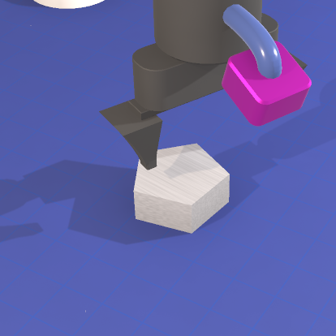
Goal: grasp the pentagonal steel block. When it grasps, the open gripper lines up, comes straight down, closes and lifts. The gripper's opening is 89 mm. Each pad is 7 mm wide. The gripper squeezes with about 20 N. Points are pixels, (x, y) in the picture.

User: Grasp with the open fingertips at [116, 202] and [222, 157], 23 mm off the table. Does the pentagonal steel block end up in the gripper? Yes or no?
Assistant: Yes
